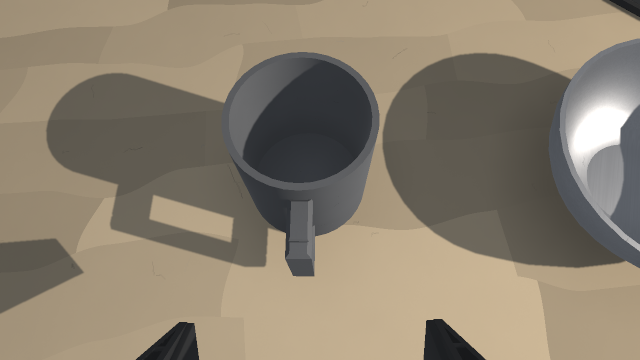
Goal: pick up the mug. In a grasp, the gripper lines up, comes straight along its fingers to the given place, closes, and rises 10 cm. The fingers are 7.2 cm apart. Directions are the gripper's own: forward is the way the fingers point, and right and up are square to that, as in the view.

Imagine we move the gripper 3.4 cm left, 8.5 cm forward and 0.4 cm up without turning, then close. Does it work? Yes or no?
Yes
